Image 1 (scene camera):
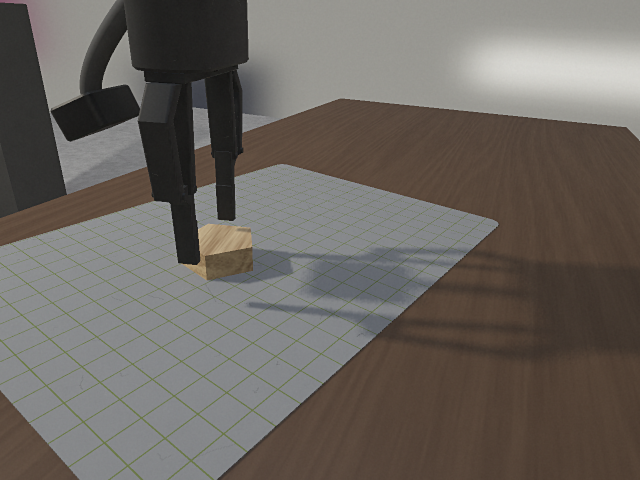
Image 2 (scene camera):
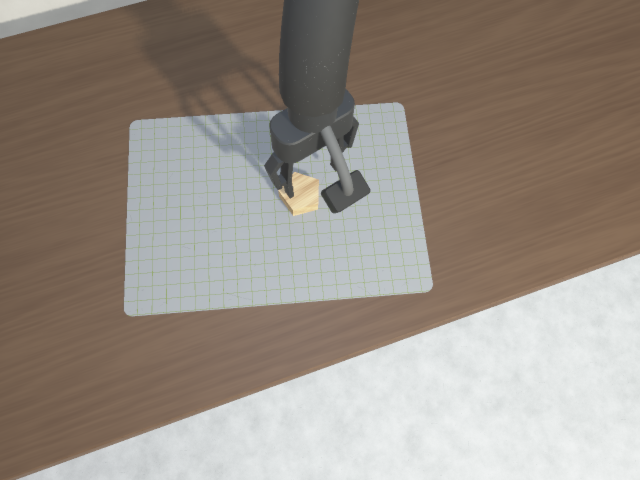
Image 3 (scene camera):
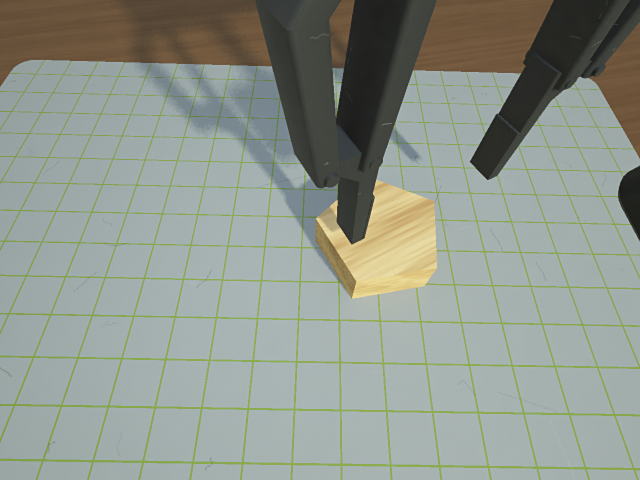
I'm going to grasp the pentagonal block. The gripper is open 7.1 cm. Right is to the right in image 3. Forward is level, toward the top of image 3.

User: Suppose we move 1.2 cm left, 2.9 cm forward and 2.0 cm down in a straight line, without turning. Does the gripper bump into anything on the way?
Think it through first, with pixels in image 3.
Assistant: Path of the gripper's tip: [420, 197] to [382, 177]
Height above the table: 3.1 cm to 1.0 cm
After 1.7 cm, a finger hits the pentagonal block at [348, 223].
Answer: Yes
